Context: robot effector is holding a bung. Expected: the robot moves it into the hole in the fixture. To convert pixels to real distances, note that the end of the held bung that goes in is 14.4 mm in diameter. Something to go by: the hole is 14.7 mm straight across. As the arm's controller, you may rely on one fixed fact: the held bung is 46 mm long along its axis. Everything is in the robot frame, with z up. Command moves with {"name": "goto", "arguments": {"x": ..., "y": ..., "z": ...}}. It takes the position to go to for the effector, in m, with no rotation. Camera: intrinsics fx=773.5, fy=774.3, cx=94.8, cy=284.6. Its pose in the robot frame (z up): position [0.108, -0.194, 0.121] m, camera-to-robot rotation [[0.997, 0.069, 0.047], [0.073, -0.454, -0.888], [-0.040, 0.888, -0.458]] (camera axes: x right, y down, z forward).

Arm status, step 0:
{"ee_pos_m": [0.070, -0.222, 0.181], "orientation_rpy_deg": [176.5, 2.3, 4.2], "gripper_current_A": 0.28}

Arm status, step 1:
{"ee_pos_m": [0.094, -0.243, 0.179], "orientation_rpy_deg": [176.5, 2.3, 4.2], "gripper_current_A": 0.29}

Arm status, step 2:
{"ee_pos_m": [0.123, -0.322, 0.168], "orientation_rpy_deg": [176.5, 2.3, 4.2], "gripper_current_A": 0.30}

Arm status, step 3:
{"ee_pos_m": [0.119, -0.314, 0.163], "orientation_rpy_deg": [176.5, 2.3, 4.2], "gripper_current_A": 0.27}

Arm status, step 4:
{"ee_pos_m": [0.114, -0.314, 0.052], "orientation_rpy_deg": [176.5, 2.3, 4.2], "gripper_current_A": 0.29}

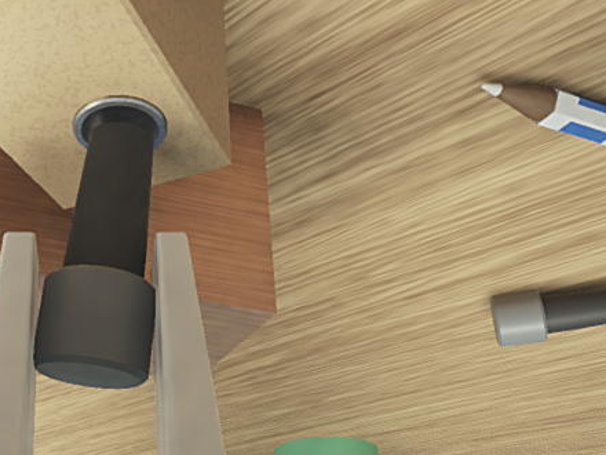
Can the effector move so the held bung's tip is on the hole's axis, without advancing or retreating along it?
{"name": "goto", "arguments": {"x": 0.113, "y": -0.313, "z": 0.052}}
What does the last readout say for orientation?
[176.5, 2.3, 4.2]
